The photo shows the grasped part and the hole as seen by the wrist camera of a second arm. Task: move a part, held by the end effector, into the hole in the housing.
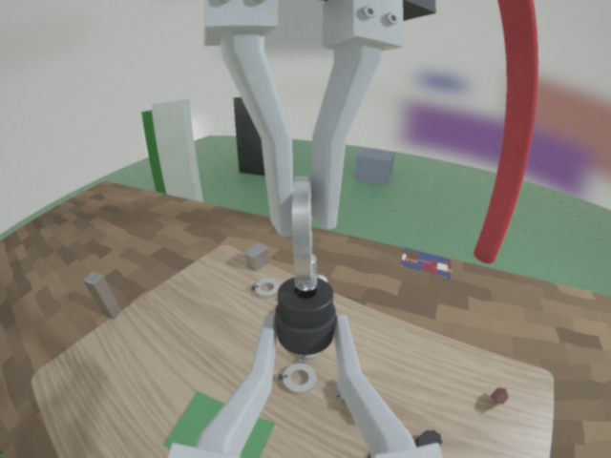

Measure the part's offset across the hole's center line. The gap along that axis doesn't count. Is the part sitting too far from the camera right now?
Yes

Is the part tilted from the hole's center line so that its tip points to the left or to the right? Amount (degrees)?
Right, 1.9°

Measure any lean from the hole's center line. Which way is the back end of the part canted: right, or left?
It's canted left.
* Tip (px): (306, 284)
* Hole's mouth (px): (305, 291)
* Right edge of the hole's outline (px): (316, 291)
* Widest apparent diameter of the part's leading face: 21 px
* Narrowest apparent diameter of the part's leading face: 12 px
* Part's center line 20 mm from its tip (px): (304, 235)
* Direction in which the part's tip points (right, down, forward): [0.03, 0.91, 0.42]
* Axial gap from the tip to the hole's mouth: 2 mm
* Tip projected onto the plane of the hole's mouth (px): (306, 288)
